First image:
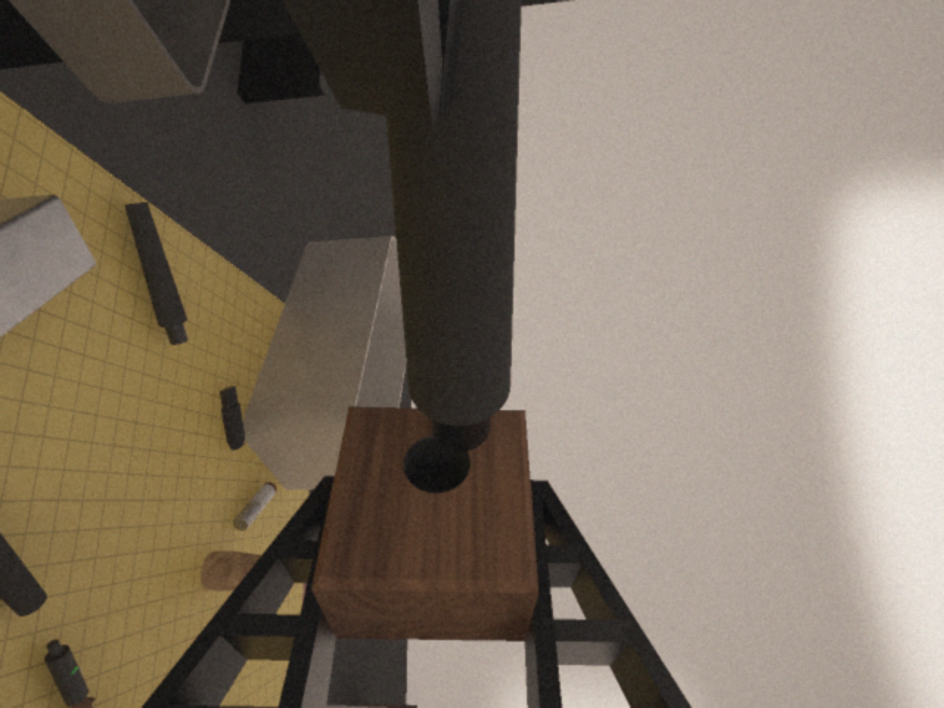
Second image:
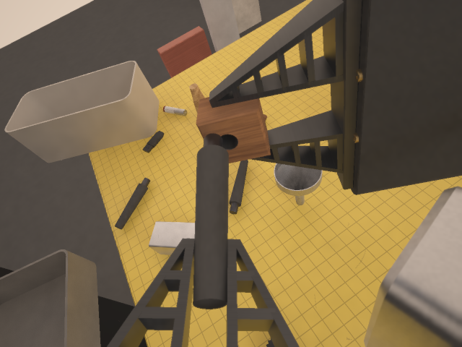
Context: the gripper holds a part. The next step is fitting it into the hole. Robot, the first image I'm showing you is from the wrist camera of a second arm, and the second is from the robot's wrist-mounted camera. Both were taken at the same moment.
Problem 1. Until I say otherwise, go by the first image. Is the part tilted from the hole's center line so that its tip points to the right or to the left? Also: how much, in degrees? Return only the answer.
1.4 degrees right

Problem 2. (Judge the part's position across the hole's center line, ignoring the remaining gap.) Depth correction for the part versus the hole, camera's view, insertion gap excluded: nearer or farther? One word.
nearer

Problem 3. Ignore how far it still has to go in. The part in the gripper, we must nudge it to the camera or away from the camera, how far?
To the camera, 6.2 mm.

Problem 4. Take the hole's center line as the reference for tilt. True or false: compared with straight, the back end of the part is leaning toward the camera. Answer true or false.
true

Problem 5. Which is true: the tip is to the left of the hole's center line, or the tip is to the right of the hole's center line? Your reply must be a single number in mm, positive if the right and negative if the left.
3.8

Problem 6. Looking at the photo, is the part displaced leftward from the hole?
No

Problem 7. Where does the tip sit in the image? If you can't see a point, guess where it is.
(461, 427)

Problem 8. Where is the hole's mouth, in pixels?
(437, 463)

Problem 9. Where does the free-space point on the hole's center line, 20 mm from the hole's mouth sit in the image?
(433, 376)

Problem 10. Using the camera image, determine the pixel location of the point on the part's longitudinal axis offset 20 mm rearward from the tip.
(458, 342)

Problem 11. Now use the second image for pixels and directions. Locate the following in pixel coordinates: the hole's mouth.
(227, 142)

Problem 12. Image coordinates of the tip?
(213, 140)

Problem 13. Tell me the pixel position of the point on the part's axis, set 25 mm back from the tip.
(212, 179)

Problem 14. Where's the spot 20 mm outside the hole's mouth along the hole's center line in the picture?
(227, 172)

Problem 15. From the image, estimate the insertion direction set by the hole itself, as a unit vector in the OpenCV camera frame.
[0.00, -0.73, 0.68]

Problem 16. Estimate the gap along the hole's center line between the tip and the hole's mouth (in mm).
0.3

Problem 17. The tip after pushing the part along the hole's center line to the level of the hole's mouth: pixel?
(213, 139)

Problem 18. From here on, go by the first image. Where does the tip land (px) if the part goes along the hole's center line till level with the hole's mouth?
(460, 428)

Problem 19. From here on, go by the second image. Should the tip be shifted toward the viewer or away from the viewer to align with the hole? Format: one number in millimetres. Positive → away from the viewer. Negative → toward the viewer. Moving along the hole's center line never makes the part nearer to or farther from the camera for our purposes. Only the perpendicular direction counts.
1.1
